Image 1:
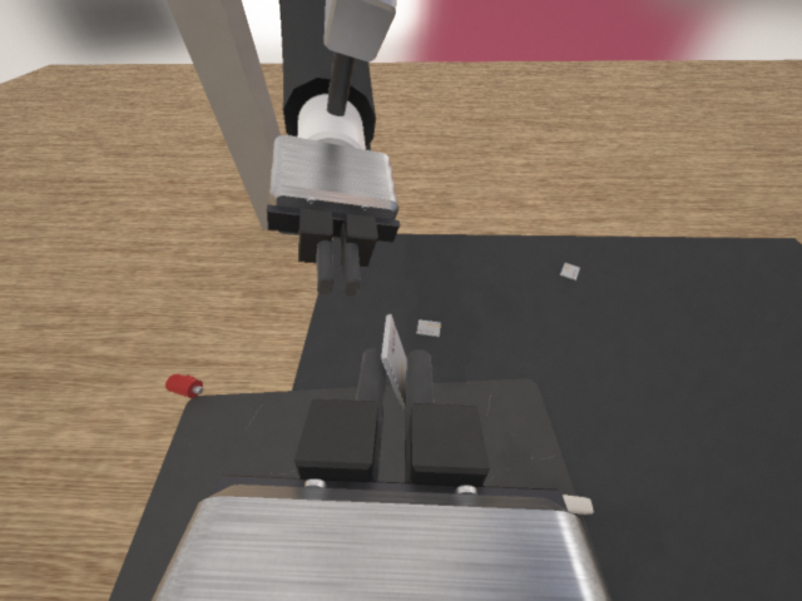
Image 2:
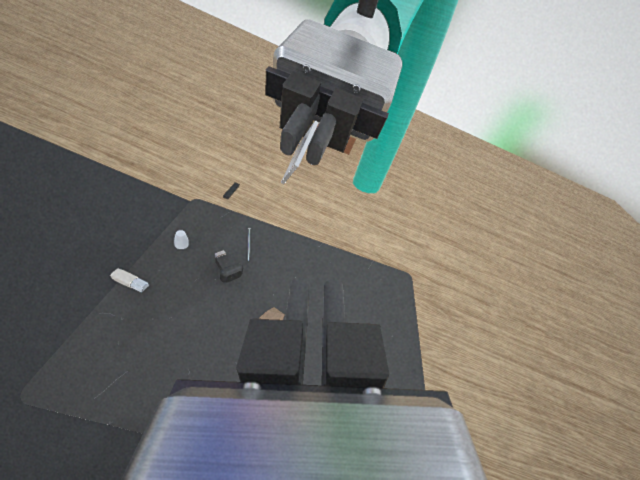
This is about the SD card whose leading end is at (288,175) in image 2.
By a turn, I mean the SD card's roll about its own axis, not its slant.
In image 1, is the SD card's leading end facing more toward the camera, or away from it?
Away
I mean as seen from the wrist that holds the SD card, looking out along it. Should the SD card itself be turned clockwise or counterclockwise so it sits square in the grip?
Clockwise
